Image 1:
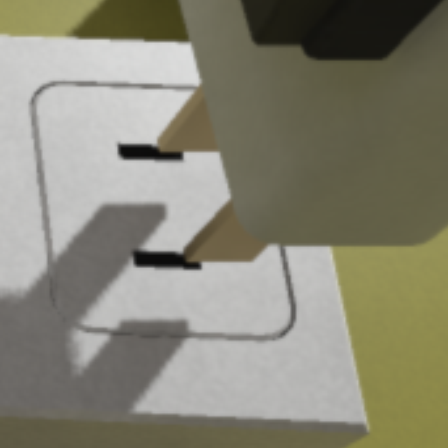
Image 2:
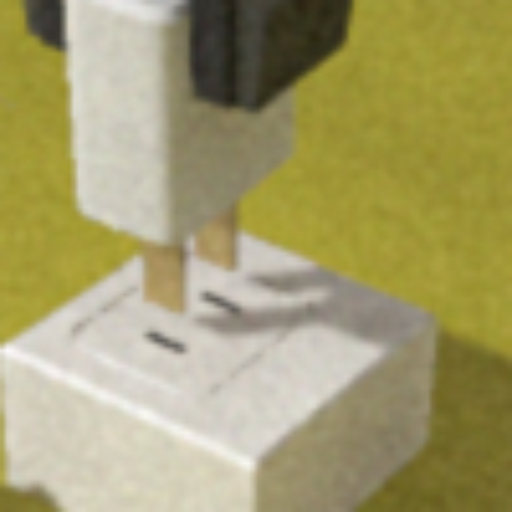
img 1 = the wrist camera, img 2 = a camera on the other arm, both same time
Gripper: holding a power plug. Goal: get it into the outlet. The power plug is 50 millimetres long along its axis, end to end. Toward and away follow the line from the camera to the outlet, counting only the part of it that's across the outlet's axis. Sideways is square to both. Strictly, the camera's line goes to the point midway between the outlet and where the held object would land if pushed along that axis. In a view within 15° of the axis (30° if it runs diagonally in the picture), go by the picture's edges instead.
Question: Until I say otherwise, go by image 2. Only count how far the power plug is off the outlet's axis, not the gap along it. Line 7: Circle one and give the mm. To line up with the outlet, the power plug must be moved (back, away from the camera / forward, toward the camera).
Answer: Forward, toward the camera, 2.7 mm
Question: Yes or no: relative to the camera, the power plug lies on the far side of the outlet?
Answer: Yes
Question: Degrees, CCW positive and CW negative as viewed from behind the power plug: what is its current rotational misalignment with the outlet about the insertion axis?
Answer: 3°
